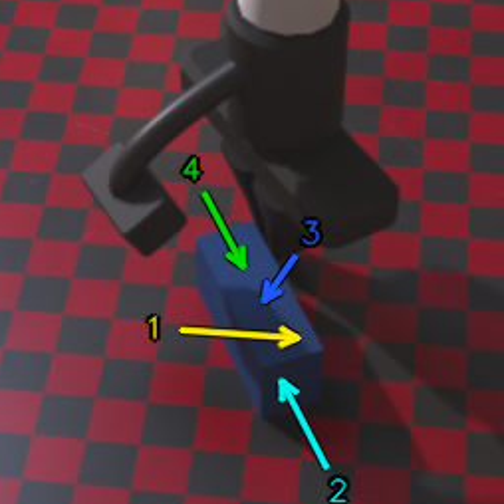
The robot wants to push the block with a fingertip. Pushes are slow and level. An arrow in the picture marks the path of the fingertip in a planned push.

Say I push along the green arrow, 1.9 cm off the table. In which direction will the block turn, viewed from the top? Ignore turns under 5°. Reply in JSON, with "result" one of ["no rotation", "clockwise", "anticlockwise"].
{"result": "no rotation"}
